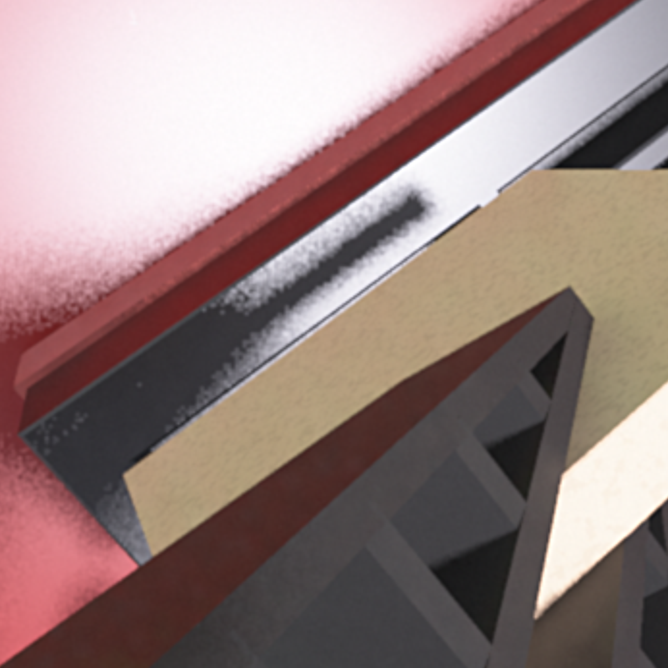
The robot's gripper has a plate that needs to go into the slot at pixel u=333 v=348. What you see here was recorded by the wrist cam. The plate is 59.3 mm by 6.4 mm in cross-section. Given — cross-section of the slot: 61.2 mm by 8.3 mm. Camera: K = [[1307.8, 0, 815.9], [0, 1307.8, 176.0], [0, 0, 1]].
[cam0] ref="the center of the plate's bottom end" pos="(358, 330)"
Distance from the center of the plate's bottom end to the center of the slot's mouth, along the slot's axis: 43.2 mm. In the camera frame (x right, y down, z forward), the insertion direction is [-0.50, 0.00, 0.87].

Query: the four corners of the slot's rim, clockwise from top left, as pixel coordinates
(135, 462), (478, 208), (507, 249), (172, 504)
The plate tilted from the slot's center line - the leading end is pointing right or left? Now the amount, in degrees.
Left, 2°
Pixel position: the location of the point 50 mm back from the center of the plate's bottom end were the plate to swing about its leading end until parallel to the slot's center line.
(464, 388)
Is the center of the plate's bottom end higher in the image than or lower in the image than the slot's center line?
Higher
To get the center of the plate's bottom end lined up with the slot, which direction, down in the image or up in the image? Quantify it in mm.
Down, 7.6 mm
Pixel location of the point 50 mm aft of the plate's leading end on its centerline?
(481, 387)
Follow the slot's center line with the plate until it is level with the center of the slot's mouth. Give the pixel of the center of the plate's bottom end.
(304, 300)
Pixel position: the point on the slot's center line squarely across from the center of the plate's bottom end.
(394, 389)
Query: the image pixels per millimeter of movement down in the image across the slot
6.5
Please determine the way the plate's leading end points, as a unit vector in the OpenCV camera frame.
[-0.52, 0.00, 0.85]
